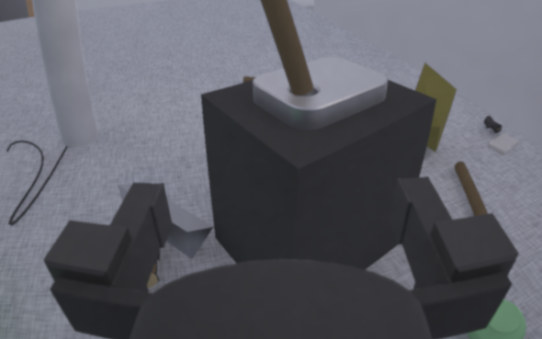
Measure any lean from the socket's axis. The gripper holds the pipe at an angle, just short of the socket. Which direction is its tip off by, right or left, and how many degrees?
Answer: Right, 16 degrees
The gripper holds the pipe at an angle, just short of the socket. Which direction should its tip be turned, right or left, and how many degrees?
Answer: Left, 16 degrees
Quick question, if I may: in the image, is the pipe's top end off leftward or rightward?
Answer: It is off 16° leftward.
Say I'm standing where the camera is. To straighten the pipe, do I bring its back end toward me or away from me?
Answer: Away
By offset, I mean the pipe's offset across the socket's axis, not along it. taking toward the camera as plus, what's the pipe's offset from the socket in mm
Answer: +4.7 mm
